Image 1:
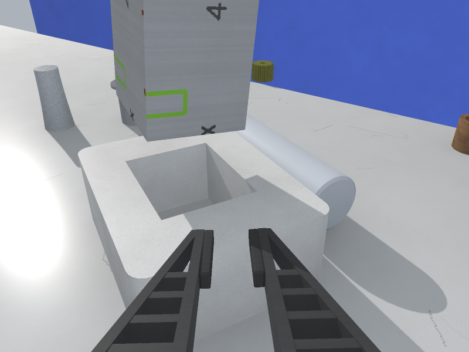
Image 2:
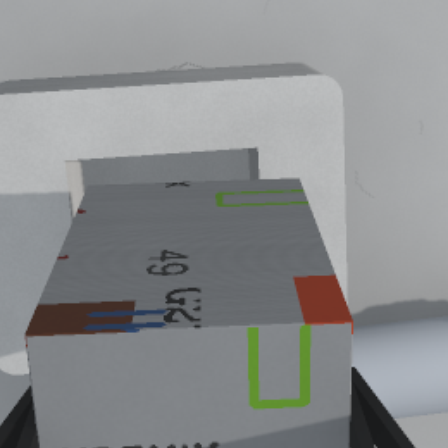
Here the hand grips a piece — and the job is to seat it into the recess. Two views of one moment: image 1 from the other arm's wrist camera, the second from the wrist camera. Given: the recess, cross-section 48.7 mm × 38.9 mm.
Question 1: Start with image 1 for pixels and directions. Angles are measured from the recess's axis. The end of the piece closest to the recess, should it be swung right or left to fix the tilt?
It should be swung right.
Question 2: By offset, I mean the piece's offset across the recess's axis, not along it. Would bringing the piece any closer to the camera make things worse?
No
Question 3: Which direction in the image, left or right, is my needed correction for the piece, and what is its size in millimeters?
Right, 2 mm
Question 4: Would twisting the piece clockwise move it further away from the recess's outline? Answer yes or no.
Yes
